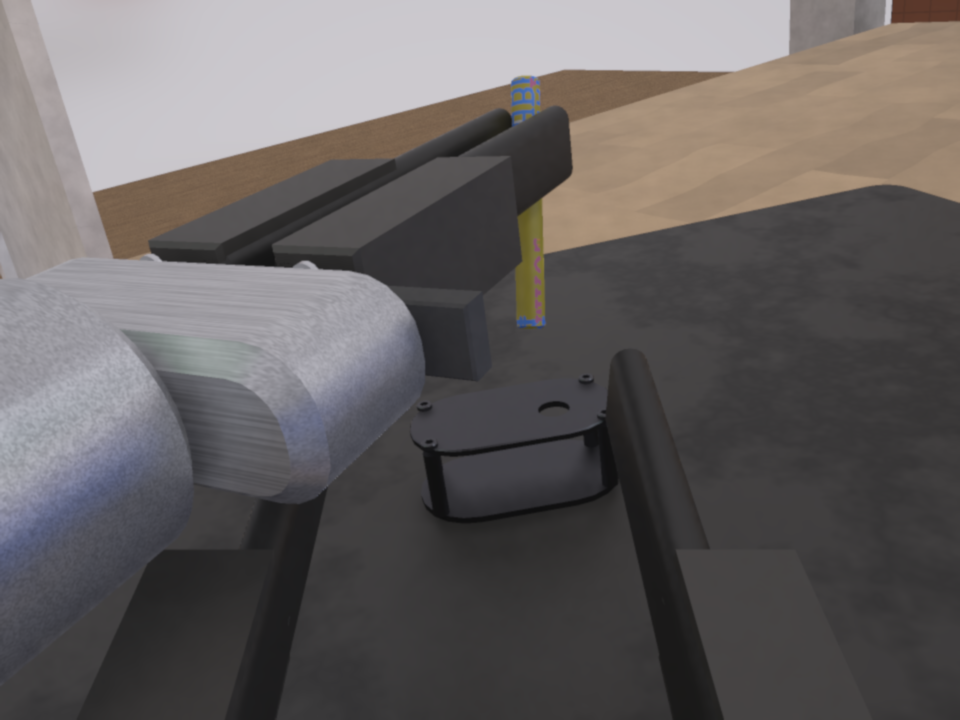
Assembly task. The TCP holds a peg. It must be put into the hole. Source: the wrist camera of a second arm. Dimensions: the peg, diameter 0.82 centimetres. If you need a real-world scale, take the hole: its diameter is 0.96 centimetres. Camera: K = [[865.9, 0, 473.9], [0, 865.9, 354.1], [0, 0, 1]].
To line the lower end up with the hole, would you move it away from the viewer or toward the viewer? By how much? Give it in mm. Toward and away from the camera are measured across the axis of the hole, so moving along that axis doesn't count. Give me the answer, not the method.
1 mm away

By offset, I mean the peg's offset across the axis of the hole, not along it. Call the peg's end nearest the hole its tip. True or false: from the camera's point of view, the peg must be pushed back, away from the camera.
True

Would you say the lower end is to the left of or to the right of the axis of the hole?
left

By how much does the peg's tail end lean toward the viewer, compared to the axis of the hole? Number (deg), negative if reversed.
-23.5

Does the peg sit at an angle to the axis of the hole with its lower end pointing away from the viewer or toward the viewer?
toward
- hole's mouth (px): (553, 408)
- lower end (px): (531, 328)
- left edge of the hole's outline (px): (537, 410)
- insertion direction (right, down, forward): [0.13, 0.90, 0.42]
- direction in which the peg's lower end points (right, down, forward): [0.03, 1.00, 0.03]
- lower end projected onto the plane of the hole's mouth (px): (540, 411)
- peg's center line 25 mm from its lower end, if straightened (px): (522, 245)
